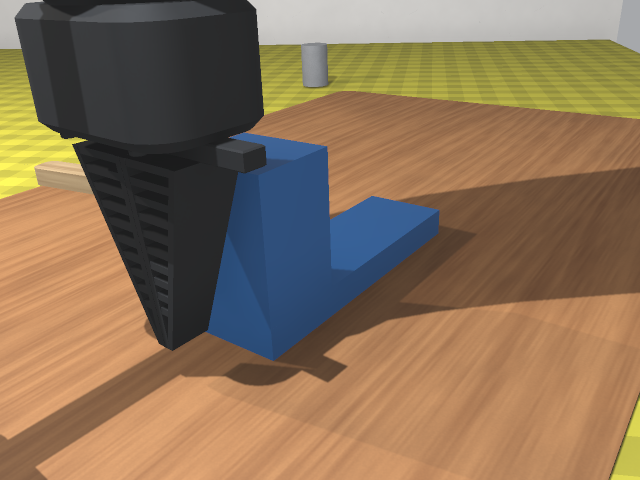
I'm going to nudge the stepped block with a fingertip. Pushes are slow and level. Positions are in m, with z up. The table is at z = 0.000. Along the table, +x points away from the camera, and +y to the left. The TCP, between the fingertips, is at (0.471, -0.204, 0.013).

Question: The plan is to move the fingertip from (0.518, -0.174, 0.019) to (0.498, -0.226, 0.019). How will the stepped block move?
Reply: It slides, and turns counterclockwise by about 30° (seen from above).
